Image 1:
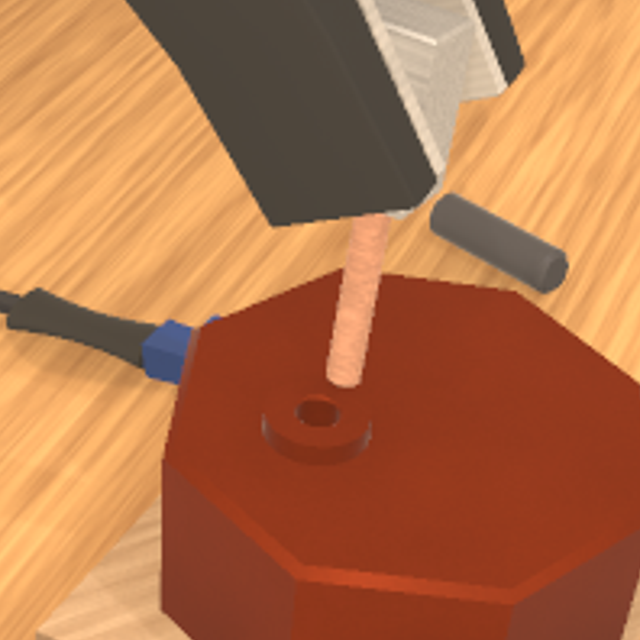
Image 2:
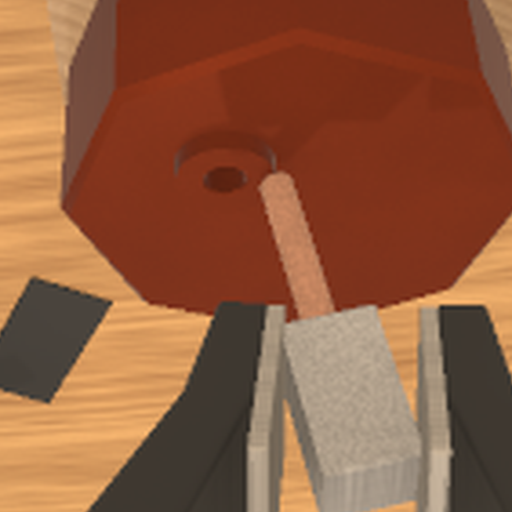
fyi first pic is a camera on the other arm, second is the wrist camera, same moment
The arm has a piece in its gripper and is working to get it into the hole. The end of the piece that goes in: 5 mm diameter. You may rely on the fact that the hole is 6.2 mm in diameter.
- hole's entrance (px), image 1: [318, 411]
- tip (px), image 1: [342, 380]
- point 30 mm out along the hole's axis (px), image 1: [335, 233]
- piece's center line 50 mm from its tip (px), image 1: [405, 39]
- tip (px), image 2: [275, 181]
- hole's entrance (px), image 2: [225, 181]
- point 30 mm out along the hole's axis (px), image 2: [231, 349]
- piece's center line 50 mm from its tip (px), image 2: [365, 467]
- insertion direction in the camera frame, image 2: [-0.02, -0.69, 0.72]
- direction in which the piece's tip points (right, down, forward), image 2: [-0.20, -0.66, 0.72]
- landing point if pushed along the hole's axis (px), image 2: [275, 179]
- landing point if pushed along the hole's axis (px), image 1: [342, 383]
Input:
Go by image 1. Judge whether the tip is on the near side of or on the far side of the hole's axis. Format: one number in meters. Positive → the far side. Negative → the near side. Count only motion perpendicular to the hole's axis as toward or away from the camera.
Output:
0.0068
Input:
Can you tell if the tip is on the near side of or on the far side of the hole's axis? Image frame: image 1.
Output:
far side
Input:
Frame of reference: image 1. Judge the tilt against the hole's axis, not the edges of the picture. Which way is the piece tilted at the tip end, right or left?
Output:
Left
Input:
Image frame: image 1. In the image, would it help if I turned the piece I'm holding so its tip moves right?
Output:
Yes
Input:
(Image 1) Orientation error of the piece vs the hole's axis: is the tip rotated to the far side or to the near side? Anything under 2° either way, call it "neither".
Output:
near side
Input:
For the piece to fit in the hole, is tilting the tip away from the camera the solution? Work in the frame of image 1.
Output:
Yes
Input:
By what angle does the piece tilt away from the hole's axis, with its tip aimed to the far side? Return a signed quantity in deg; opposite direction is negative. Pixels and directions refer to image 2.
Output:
0
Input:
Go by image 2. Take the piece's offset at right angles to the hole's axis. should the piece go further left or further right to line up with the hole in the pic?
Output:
further left
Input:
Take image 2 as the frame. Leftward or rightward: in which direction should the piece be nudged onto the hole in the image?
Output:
Leftward
